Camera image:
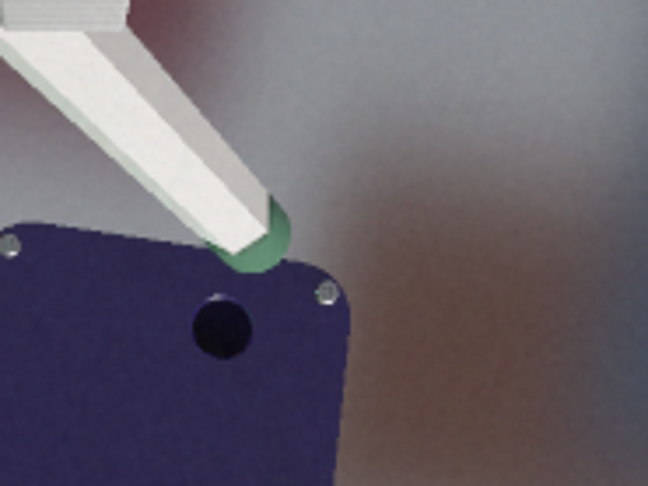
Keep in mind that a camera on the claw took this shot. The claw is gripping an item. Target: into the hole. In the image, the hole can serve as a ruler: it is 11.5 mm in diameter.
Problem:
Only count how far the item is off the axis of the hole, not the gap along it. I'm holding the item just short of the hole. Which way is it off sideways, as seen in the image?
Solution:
Left.
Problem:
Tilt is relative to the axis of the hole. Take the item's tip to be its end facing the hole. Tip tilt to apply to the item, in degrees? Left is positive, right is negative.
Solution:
+25°
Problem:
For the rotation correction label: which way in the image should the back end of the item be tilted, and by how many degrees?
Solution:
Right, 25°
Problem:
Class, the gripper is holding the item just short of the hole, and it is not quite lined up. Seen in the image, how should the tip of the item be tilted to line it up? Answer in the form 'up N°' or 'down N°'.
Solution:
down 2°
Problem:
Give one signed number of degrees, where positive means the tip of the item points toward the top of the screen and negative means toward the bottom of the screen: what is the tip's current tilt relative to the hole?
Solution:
2
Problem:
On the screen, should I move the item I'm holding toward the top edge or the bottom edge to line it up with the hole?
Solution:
top
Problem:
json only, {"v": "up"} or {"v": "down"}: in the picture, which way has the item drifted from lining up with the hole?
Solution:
{"v": "down"}
